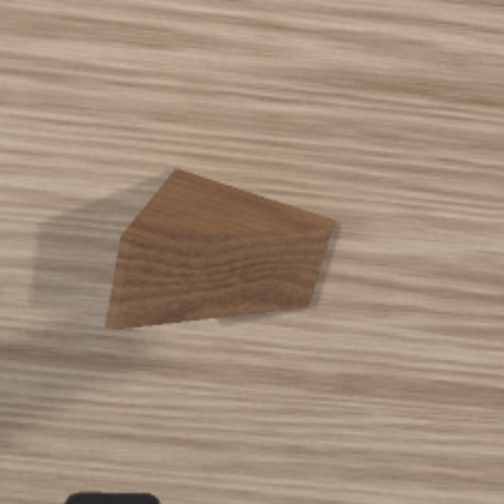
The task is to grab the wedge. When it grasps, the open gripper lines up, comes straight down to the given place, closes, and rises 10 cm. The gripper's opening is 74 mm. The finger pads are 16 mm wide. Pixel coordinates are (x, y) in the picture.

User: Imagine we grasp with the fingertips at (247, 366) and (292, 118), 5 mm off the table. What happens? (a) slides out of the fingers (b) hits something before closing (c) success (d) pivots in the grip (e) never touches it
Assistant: c
